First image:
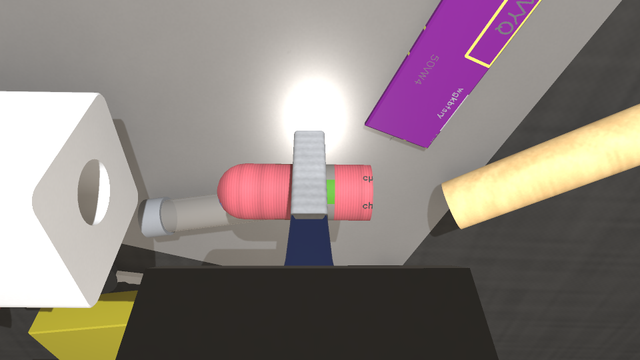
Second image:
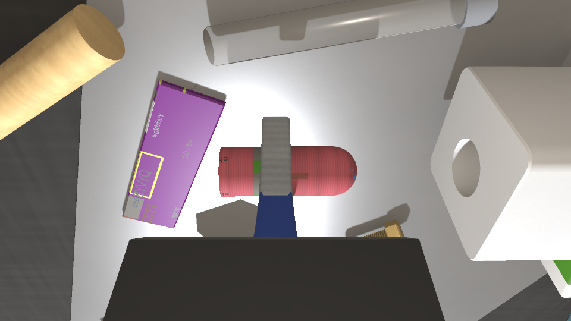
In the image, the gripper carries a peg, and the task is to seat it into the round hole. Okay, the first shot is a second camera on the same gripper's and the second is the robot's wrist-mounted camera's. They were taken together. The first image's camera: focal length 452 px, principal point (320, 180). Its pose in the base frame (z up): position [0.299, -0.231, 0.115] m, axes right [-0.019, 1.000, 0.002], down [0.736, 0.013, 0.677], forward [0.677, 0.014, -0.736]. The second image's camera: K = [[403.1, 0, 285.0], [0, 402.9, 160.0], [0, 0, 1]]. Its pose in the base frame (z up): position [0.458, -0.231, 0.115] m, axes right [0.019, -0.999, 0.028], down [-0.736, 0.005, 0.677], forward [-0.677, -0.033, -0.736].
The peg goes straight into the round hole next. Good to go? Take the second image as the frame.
Yes. It's lined up and straight, so push it straight in.

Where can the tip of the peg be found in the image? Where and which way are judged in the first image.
(218, 191)

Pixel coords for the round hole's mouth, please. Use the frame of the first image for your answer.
(94, 192)

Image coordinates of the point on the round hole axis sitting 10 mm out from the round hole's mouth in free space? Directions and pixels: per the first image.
(134, 192)

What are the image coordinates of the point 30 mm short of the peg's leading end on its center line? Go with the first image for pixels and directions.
(337, 192)

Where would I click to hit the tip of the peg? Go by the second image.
(356, 170)

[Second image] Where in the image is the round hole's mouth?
(465, 167)

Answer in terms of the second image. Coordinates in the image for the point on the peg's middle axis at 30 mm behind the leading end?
(250, 171)

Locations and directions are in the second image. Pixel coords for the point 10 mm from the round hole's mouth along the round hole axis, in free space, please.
(430, 167)

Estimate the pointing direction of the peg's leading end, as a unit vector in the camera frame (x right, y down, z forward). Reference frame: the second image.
[1.00, -0.01, 0.03]

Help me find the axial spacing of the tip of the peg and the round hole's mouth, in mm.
31.2 mm

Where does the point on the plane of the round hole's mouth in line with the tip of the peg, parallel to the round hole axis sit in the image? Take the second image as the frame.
(464, 170)

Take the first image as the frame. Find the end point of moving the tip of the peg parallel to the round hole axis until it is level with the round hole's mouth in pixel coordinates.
(93, 189)
